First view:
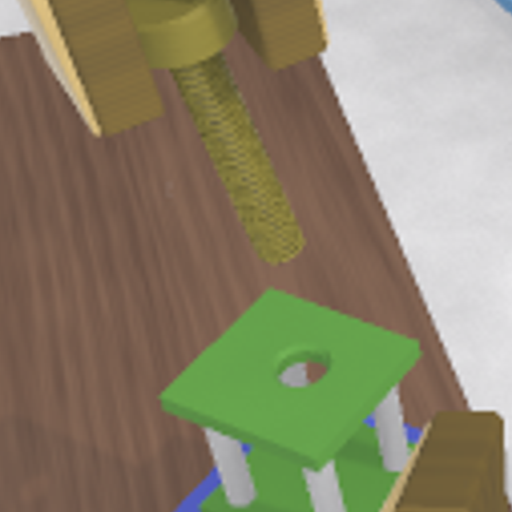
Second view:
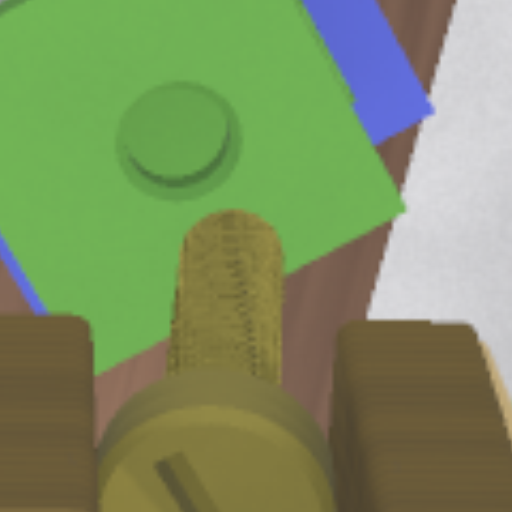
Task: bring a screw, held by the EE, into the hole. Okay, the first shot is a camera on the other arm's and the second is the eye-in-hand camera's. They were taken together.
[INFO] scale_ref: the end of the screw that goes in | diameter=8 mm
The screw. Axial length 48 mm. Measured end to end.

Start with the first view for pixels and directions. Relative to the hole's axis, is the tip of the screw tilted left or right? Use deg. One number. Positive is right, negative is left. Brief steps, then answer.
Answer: Tip at x=281, y=247
30 mm back along its center line: x=213, y=98
If it were straight, that would be at x=241, y=89
The difference has a component of 29.7 px left
At about 7.1 px/mm, that's 29.7 / 7.1 = 4.2 mm
Its back end leans asin(4.2 / 30) = 8° that way, so its tip points right
So: 8
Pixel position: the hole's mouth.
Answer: x=300, y=364
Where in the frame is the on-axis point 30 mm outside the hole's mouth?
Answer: x=266, y=229
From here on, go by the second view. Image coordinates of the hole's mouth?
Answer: x=178, y=142
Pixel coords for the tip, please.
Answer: x=232, y=256
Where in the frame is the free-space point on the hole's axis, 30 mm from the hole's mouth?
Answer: x=217, y=274
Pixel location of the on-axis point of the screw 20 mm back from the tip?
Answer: x=224, y=355
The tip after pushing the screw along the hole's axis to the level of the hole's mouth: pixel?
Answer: x=197, y=144
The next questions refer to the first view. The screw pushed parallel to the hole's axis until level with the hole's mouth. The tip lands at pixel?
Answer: x=309, y=362
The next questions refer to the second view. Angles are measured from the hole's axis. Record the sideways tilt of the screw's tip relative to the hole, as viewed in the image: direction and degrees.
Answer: Right, 7°
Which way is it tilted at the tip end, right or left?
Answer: right
